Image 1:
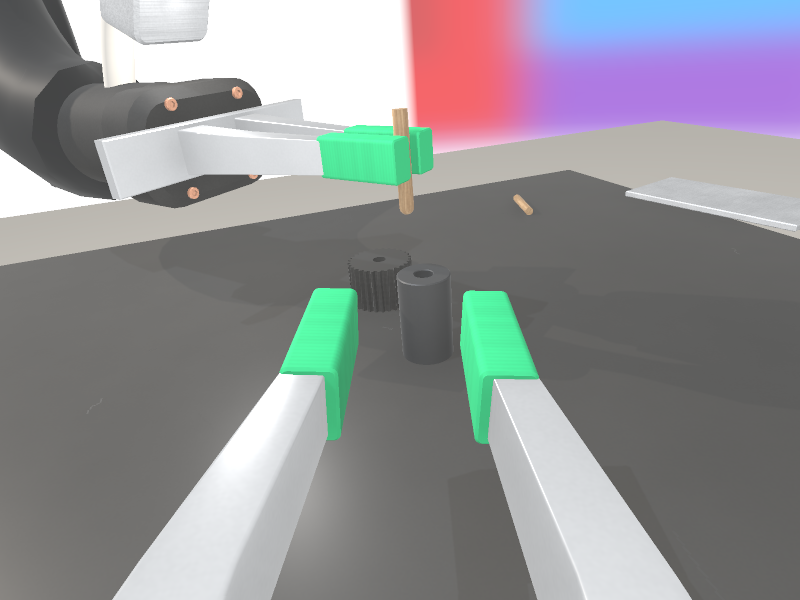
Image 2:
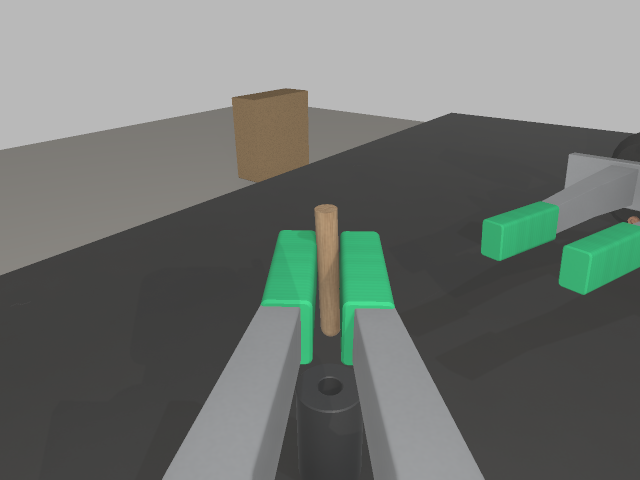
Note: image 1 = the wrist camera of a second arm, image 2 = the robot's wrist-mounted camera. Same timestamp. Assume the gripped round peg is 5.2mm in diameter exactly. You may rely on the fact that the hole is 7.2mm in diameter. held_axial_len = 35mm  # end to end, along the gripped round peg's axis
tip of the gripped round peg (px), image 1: [407, 214]
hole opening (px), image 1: [423, 273]
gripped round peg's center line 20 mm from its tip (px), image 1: [403, 156]
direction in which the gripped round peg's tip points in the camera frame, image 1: [0.08, 0.91, 0.40]
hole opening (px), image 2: [330, 385]
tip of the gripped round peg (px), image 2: [331, 334]
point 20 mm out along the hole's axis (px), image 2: [330, 329]
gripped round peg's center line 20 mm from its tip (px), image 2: [328, 267]
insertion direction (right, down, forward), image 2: [0.01, 0.90, 0.43]
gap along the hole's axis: 22.2 mm
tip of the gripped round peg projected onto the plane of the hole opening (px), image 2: [330, 398]
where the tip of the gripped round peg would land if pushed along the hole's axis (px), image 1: [411, 271]
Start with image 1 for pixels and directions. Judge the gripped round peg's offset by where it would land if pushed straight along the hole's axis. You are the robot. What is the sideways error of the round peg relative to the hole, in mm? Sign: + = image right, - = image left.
-4.5 mm
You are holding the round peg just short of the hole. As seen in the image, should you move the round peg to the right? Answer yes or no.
Yes
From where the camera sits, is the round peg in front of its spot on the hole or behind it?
behind
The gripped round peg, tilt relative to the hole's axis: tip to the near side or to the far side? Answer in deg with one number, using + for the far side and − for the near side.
-3
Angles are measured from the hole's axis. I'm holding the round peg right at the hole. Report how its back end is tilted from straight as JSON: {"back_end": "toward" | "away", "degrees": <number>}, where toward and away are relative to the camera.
{"back_end": "away", "degrees": 3}
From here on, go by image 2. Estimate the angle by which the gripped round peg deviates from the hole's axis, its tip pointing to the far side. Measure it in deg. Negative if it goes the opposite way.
2
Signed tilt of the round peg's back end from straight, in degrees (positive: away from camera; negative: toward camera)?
-2°
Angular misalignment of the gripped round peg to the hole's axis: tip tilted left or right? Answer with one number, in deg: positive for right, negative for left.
2
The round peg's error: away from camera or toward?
Toward the camera.
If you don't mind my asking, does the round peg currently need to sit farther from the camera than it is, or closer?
farther
